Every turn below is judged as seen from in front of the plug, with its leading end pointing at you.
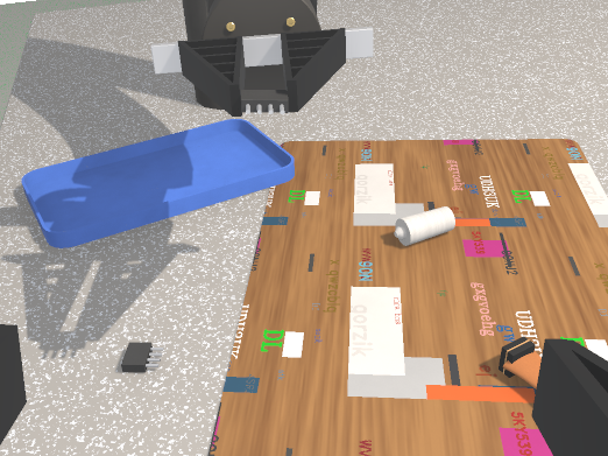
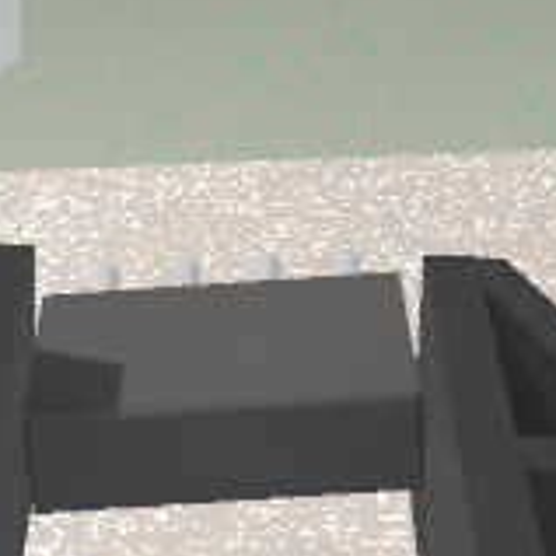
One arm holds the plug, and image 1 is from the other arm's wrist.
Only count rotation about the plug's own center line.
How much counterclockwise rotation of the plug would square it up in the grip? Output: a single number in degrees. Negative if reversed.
6

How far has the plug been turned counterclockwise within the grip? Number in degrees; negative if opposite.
-6
